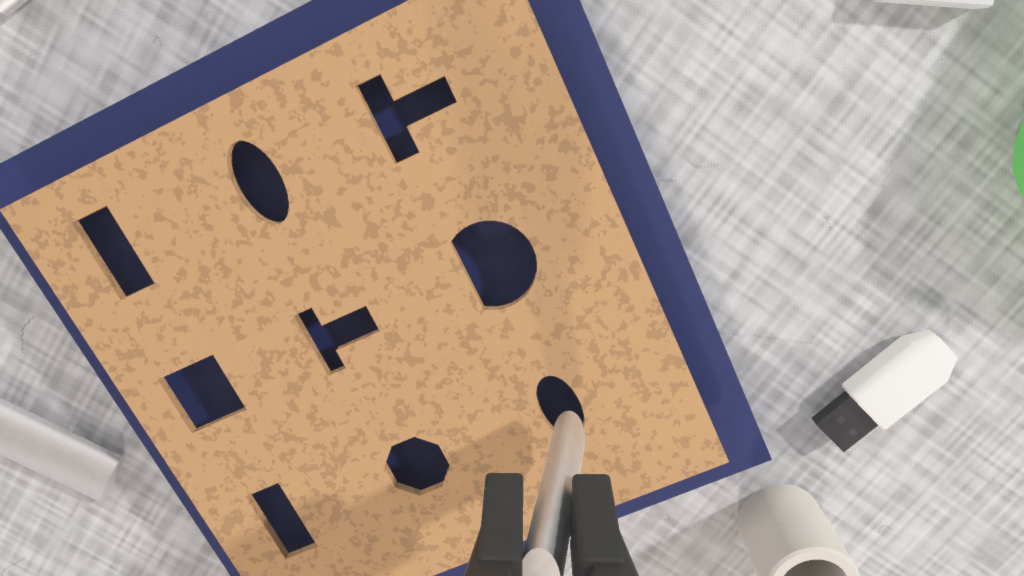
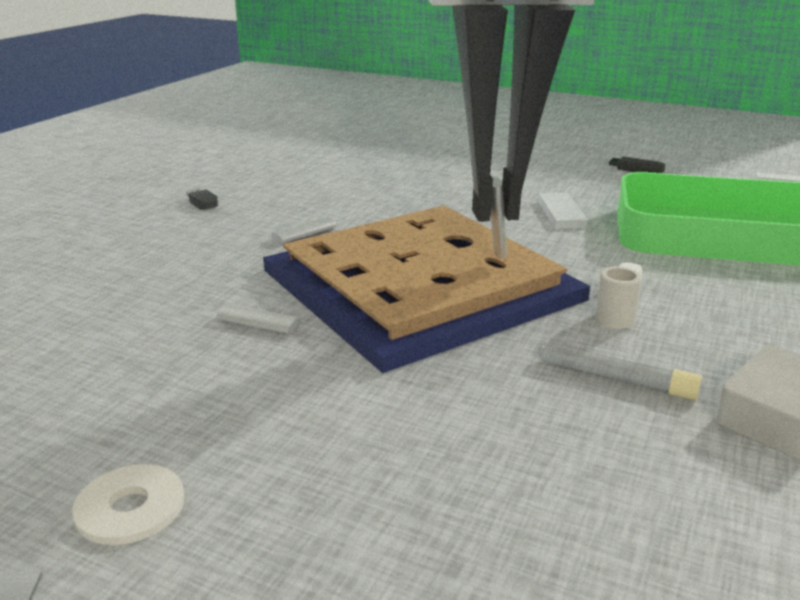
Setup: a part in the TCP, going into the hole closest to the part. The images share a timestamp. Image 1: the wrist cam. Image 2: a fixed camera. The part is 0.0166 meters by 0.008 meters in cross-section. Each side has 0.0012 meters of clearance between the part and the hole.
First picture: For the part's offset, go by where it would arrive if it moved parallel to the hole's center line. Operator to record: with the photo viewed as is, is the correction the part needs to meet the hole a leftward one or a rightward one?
Leftward

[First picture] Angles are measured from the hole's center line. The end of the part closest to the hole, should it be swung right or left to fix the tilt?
It should be swung left.

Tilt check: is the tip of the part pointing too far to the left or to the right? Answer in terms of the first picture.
right

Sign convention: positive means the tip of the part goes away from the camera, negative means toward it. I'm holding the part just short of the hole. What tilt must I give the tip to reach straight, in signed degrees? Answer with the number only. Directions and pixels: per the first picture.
4

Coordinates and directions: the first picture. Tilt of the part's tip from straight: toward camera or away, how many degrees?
Toward, 4°

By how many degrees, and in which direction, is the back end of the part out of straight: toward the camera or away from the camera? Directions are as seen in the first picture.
4°, away from the camera

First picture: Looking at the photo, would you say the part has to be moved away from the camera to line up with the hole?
No

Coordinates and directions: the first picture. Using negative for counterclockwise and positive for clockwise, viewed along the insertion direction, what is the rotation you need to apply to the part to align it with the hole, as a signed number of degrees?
-25°
